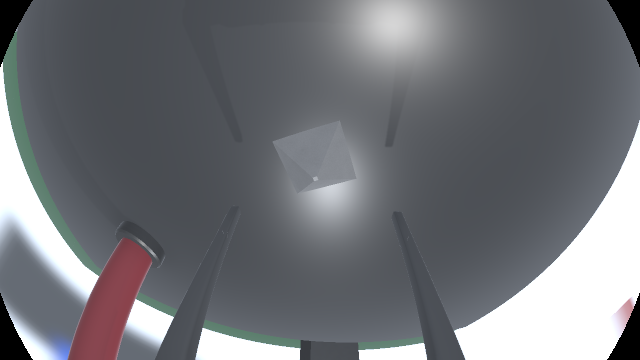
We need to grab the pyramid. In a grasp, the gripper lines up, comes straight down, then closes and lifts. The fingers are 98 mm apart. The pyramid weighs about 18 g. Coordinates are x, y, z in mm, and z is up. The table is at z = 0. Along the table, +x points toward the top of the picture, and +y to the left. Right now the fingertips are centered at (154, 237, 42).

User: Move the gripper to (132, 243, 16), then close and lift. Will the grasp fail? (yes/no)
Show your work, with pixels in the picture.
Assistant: Open fingertips: (248, 208) and (370, 212)
Their height above the table: 16 mm
Way in: clear.
Between the pads: nothing. They close 16 mm short of it.
Answer: yes

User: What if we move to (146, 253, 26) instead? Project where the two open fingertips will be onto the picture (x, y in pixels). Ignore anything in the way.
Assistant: (229, 202) and (363, 208)

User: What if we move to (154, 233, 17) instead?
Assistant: (255, 187) and (389, 191)

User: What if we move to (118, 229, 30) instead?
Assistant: (265, 233) and (388, 236)

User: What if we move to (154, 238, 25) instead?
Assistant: (245, 193) and (384, 198)
